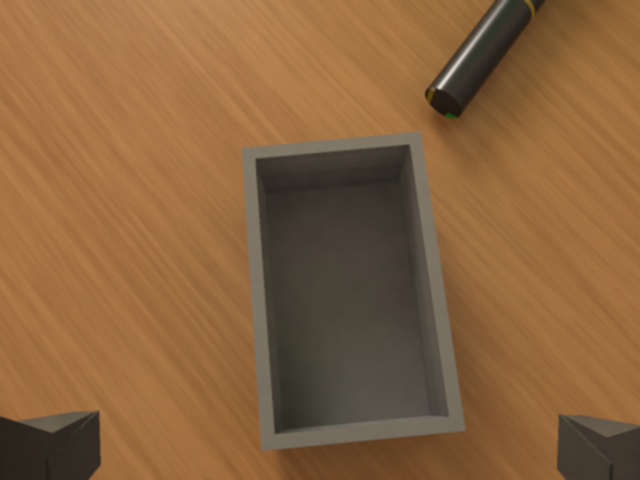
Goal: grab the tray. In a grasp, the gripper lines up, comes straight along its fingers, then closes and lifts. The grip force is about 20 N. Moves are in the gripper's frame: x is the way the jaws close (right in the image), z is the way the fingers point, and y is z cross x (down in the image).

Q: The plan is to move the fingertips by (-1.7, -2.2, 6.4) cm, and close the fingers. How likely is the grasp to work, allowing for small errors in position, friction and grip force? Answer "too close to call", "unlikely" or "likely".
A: too close to call

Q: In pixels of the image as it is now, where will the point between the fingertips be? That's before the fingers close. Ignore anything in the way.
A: (275, 292)
